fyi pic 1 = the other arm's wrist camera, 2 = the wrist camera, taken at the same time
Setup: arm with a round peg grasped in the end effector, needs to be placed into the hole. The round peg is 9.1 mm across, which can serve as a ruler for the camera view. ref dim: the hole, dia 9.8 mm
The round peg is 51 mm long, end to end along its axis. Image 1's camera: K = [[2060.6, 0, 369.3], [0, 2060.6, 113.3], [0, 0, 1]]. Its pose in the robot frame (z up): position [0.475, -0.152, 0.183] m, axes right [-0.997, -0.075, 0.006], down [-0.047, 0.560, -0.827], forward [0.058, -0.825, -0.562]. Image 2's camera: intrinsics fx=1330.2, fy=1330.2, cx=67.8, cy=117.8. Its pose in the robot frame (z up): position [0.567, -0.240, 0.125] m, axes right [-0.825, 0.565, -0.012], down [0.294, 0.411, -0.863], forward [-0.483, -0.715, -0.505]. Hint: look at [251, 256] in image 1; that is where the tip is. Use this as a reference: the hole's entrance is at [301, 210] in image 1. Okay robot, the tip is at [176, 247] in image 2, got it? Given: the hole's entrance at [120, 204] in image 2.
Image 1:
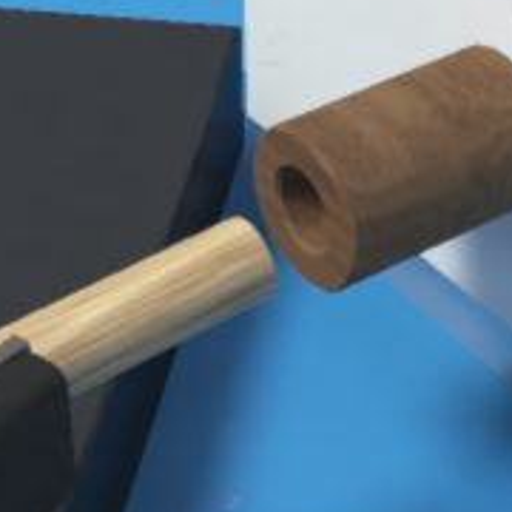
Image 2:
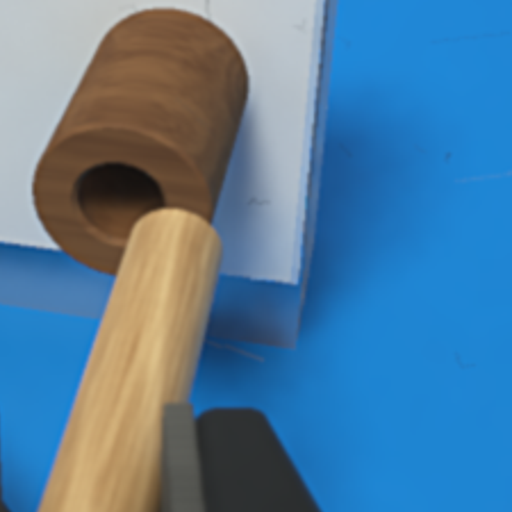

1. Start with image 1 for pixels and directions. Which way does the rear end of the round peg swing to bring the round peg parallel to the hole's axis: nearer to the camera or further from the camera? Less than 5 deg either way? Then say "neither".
neither

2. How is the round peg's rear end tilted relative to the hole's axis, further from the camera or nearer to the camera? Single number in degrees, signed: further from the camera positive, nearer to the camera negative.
+1

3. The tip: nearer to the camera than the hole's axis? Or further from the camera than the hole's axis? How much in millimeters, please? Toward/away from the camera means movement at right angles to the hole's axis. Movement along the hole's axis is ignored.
Nearer, 9.1 mm

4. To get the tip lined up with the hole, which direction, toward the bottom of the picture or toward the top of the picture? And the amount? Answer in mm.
Up, 2.4 mm

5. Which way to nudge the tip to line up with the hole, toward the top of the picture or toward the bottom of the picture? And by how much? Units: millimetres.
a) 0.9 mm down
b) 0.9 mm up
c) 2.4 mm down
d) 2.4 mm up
d

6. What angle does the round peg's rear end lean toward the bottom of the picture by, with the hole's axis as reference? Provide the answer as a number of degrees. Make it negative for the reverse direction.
+2

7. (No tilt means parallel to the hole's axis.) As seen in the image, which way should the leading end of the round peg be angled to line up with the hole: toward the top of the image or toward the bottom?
bottom

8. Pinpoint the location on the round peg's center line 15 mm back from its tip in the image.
[129, 316]

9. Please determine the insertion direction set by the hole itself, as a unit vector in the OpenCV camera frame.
[0.80, -0.33, 0.50]

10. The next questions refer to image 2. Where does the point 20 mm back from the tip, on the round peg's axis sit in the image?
[135, 391]

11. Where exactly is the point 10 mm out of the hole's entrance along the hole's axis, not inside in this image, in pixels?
[98, 258]

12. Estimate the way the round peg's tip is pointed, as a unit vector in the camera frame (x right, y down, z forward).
[0.24, -0.53, 0.81]

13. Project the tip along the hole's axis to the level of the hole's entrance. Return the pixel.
[197, 180]

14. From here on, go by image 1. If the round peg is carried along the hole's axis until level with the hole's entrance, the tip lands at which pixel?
[345, 215]
